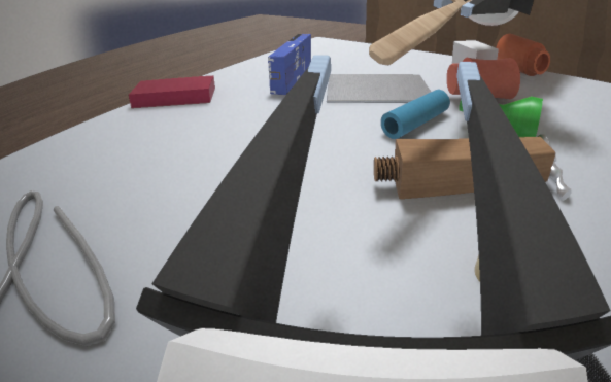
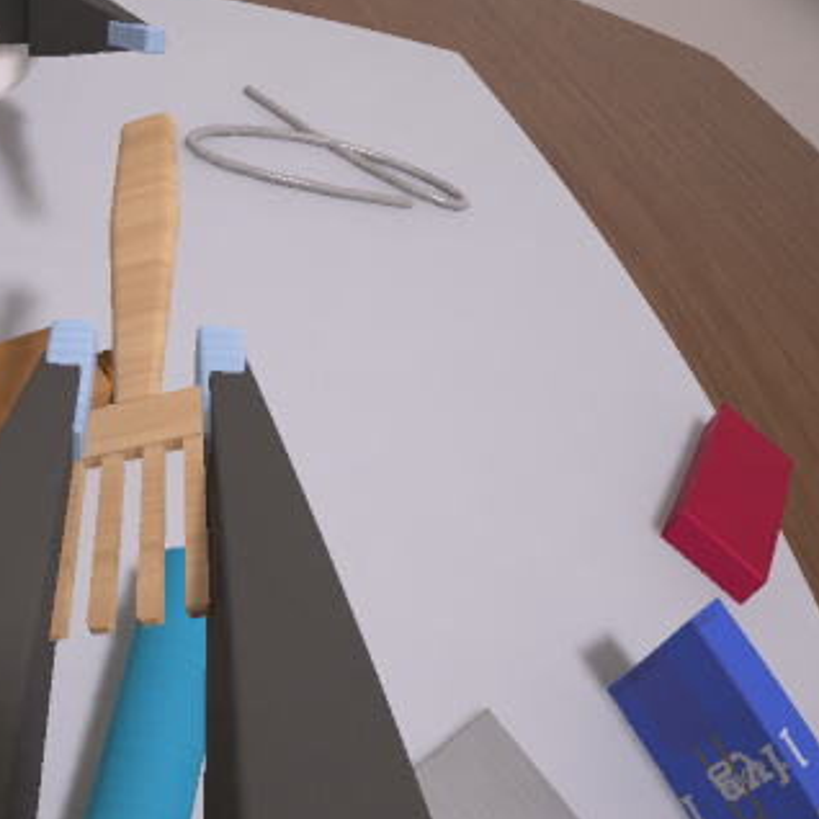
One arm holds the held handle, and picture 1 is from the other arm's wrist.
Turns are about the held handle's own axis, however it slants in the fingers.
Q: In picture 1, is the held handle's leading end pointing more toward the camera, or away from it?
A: toward

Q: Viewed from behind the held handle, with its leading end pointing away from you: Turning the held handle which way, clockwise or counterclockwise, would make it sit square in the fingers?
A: clockwise
